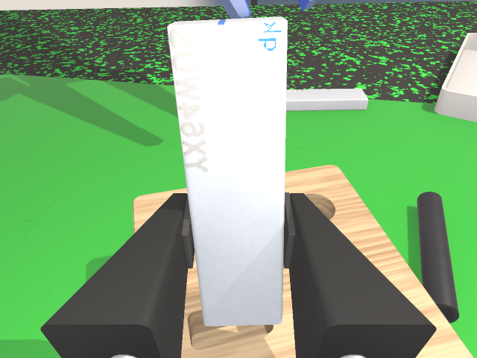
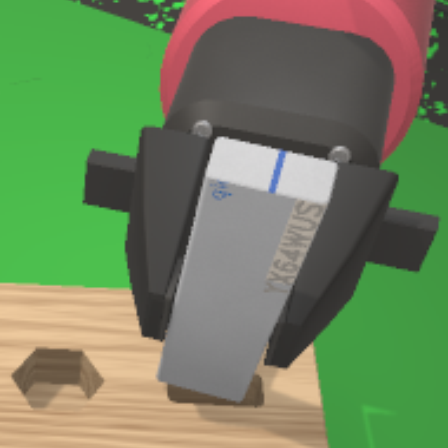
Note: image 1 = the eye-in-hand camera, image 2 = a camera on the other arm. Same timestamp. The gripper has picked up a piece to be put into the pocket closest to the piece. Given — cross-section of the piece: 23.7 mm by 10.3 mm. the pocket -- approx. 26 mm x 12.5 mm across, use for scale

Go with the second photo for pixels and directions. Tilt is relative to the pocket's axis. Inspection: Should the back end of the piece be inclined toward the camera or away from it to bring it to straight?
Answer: The back end should be inclined 14° away from the camera.
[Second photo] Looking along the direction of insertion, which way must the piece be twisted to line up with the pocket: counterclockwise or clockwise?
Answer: counterclockwise
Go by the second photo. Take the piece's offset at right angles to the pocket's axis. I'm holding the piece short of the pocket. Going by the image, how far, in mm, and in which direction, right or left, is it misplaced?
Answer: 4.0 mm, left
